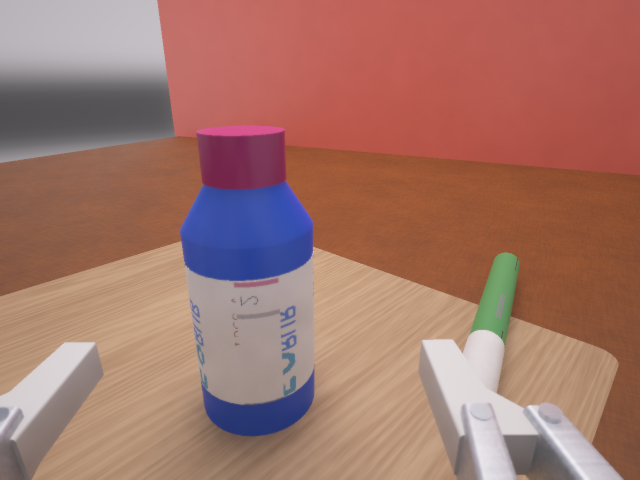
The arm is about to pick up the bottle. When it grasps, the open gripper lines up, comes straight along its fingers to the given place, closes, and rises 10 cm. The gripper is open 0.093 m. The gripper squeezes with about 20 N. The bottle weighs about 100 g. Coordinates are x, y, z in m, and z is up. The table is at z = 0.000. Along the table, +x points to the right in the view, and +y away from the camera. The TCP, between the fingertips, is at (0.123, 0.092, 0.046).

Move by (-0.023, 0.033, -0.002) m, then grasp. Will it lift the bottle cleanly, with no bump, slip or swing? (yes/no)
yes

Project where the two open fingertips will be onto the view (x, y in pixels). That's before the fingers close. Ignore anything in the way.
(83, 305) and (336, 304)
